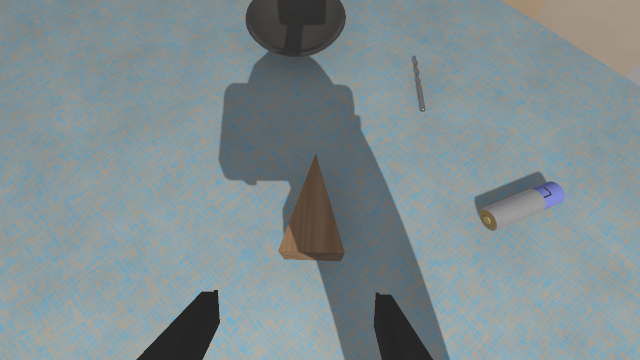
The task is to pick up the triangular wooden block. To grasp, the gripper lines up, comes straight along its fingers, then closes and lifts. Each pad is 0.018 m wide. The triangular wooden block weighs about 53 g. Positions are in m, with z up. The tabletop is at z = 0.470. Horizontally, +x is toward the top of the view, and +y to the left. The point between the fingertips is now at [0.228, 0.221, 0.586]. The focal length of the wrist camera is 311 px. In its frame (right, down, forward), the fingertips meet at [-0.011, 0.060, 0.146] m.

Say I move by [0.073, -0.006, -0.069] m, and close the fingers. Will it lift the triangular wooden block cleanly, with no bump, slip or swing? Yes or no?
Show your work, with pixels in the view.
Open fingertips: [265, 202] and [360, 204]
Their height above the table: 0.047 m
Way in: clear.
The fingers overlap it by 0.004 m from their tips.
Width at the pads: 0.032 m
Once gripped, the pads press on it about 20° from head-on.
Weight: about 53 g
Center of mass: [313, 223]
The pads can hold that.
Answer: Yes
